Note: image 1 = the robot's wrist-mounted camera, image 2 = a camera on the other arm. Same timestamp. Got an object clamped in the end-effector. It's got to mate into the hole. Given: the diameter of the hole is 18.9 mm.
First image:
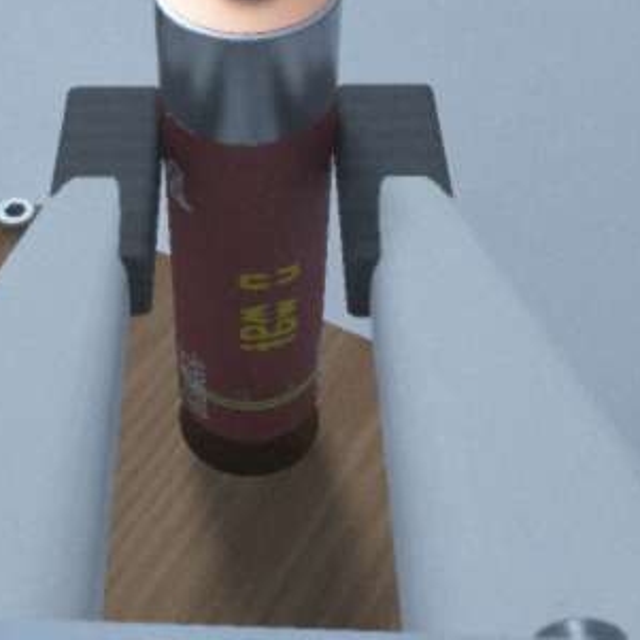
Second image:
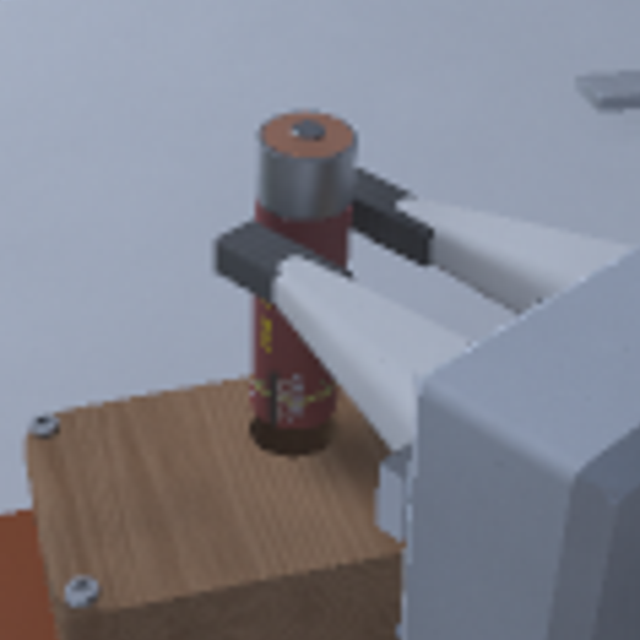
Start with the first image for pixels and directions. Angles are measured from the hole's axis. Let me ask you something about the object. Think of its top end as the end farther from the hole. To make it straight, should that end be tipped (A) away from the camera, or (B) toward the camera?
A
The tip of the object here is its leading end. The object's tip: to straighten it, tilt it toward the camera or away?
Toward, by 3°.
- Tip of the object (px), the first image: [248, 383]
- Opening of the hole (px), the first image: [248, 417]
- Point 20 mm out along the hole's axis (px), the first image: [248, 317]
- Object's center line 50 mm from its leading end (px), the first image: [247, 97]
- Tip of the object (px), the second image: [293, 401]
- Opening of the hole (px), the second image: [293, 428]
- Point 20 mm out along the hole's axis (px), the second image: [292, 353]
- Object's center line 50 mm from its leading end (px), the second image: [304, 202]
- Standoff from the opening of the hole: 7.4 mm
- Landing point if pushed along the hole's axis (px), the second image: [294, 429]
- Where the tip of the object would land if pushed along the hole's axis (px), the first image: [248, 418]
